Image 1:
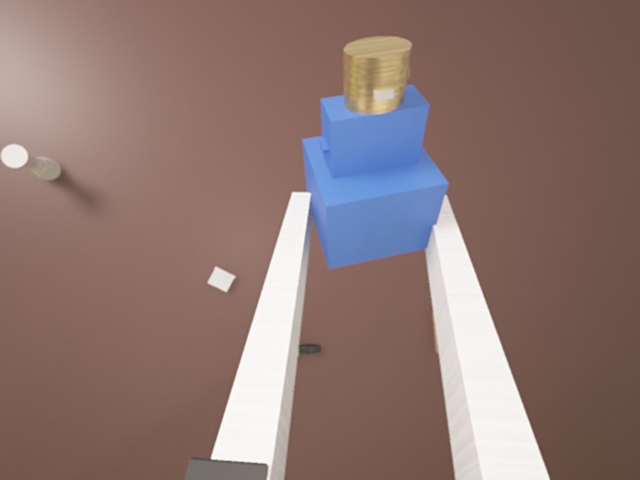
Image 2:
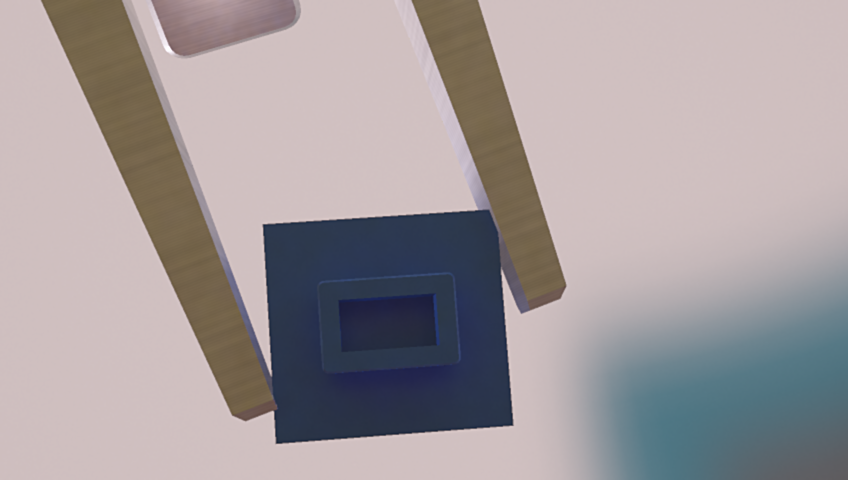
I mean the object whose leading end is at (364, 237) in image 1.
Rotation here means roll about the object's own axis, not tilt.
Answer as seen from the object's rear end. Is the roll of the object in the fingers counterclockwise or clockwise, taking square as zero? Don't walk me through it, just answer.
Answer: Counterclockwise
